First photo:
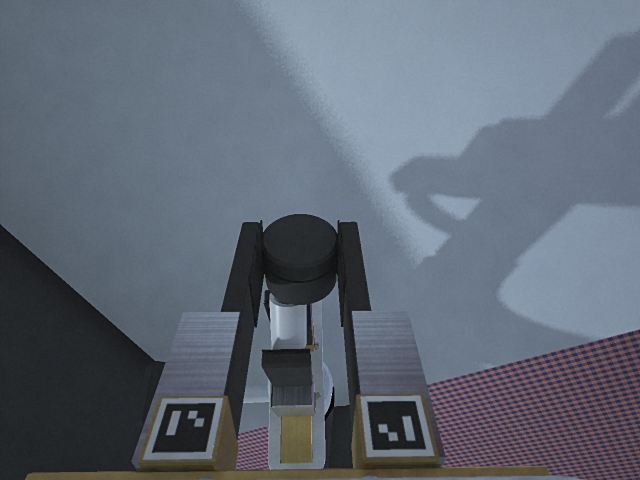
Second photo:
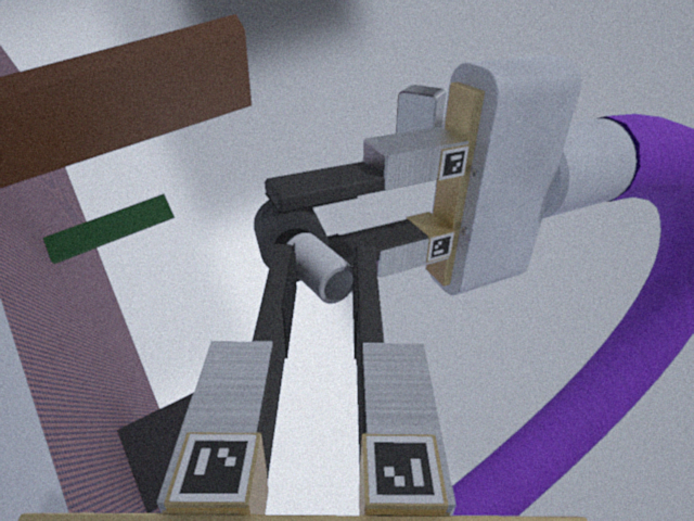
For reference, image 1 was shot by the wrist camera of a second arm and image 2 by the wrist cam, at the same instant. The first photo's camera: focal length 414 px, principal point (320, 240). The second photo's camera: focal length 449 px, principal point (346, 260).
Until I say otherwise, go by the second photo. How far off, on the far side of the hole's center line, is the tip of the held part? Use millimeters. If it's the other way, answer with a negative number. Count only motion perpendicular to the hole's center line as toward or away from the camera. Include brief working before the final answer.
The second photo: leading end at (301, 252), hole at (294, 247)
The first photo: leading end at (287, 296), hole at (301, 276)
Let g be the gap along the axis, d the offset away from the second photo's camera, and s the offset to the right in the second photo
s ≈ 1.9 mm
In the second photo it looks 2.5 mm out along the axis: 0.56 g + 0.83 d - 0.01 s = 2.5
In the first photo it looks -6.4 mm across the axis (right is positive): 0.95 d - 0.3 s = -6.4
Solving: g = 13.6 mm, d = -6.1 mm
Answer: -6.1
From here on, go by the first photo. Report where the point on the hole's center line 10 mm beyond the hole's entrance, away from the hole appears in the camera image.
(301, 290)
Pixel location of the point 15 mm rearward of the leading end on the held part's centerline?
(288, 322)
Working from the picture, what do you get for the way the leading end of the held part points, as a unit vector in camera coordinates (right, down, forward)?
[0.02, -0.90, -0.45]
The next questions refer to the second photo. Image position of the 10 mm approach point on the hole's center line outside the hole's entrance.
(299, 260)
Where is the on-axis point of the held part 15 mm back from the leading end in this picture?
(320, 268)
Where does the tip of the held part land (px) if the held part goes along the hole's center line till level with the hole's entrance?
(294, 235)
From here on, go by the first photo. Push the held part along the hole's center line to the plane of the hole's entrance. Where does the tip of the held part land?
(286, 277)
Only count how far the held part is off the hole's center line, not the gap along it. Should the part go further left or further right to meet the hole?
right
